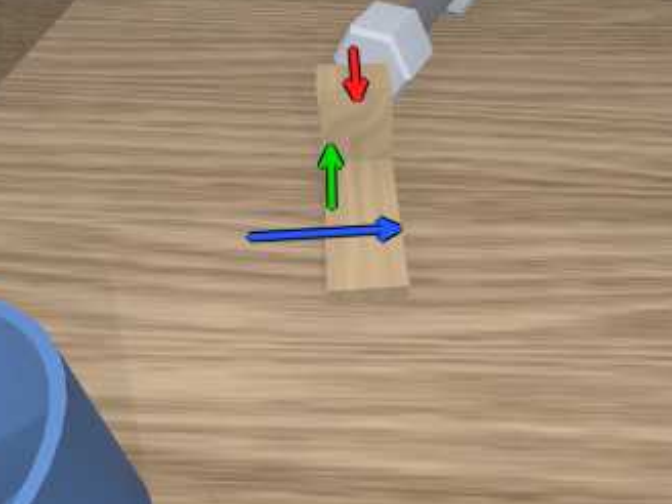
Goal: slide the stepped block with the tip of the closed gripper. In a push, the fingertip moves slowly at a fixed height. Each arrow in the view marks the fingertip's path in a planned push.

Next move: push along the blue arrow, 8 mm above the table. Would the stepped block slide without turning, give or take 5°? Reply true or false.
false
